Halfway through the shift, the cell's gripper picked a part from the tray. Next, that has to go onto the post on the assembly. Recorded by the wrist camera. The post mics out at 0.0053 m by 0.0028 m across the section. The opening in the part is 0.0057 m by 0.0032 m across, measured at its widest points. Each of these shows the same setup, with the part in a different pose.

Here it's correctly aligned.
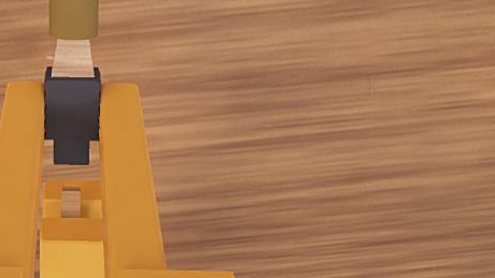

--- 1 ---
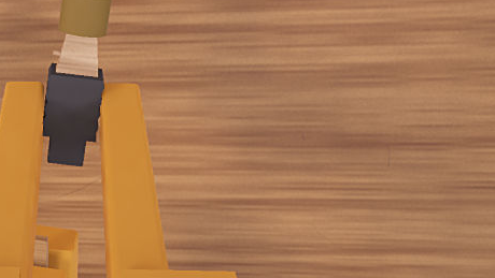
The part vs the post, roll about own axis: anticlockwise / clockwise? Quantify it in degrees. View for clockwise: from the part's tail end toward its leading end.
10° anticlockwise
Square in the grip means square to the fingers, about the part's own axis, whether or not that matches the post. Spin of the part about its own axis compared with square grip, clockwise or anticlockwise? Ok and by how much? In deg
0°

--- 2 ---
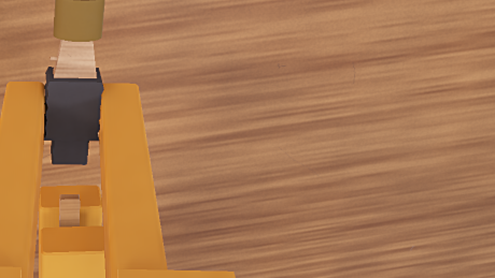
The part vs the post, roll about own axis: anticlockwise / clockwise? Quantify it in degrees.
1° anticlockwise
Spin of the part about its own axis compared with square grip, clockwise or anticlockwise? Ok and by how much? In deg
5° anticlockwise

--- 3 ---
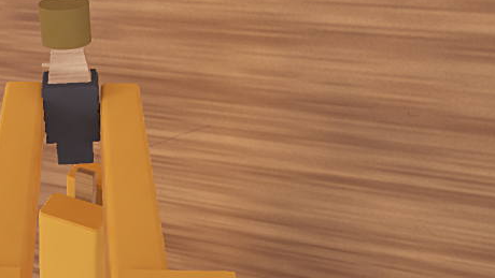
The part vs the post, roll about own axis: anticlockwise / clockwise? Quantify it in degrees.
24° anticlockwise
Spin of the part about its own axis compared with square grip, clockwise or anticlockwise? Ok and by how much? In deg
0°

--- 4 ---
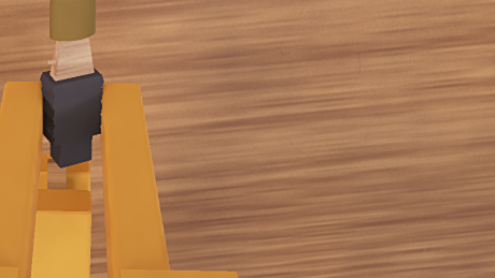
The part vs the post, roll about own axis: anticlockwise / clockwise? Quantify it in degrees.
27° anticlockwise
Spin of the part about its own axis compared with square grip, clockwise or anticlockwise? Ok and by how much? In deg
27° anticlockwise

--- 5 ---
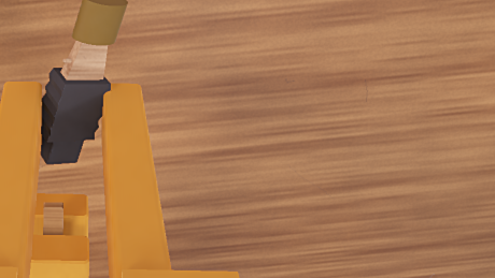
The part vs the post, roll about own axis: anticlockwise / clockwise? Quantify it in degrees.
26° anticlockwise
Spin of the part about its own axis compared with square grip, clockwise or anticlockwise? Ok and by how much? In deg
26° anticlockwise

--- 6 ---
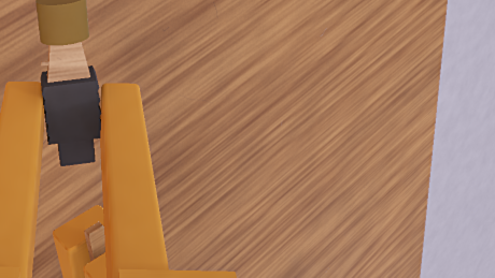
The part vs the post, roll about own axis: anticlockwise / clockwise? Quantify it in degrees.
26° clockwise
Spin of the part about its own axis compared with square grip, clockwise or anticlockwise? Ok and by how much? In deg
6° anticlockwise
